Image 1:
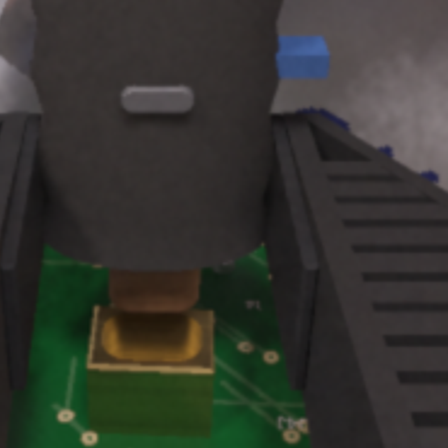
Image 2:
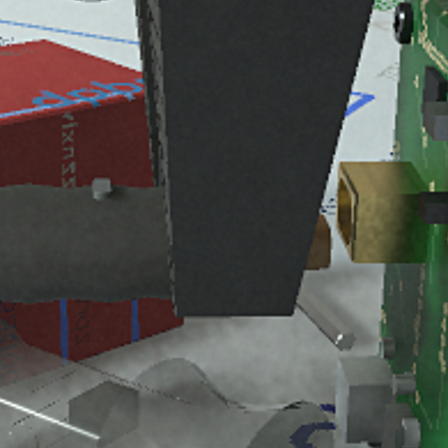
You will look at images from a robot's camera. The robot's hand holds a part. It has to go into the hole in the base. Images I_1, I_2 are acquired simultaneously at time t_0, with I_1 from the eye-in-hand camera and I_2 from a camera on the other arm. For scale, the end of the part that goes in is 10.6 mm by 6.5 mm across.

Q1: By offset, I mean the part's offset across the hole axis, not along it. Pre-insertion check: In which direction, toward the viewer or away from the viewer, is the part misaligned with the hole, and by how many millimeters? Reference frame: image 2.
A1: Away from the viewer, 2 mm

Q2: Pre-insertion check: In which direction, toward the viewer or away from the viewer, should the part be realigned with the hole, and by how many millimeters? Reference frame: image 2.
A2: Toward the viewer, 2 mm

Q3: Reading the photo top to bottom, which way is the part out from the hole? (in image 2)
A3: Toward the bottom

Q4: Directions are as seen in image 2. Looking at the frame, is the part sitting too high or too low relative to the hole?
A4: Too low
